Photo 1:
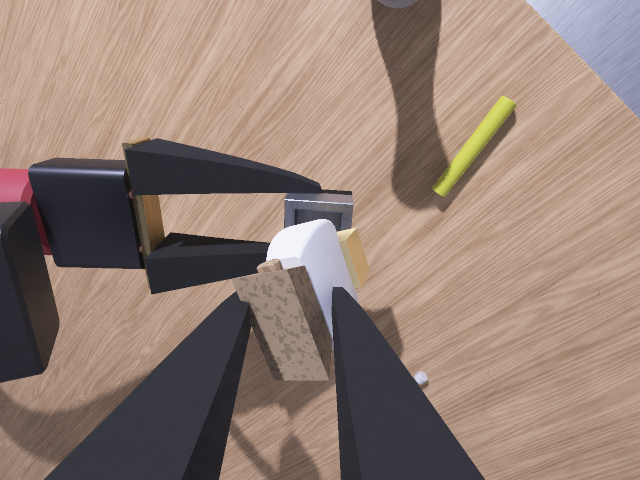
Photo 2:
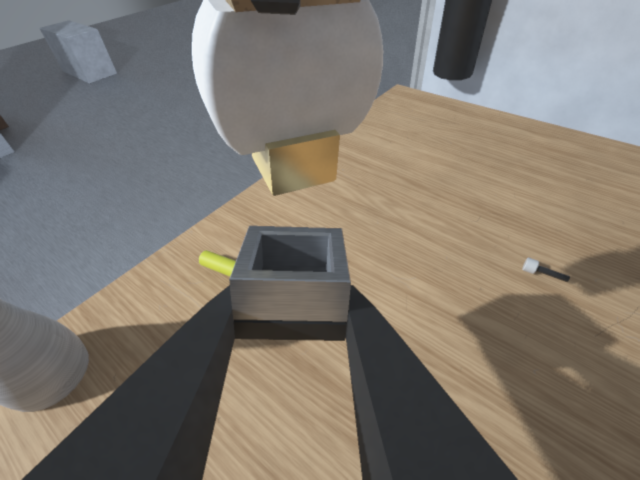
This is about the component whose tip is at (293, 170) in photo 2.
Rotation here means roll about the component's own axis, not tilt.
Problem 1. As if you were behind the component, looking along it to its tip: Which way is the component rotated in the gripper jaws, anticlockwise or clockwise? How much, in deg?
23 degrees anticlockwise
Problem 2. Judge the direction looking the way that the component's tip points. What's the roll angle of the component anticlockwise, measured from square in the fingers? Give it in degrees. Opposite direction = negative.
23
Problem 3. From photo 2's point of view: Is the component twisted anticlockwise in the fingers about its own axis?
yes
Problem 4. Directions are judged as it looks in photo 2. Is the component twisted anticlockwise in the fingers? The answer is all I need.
yes
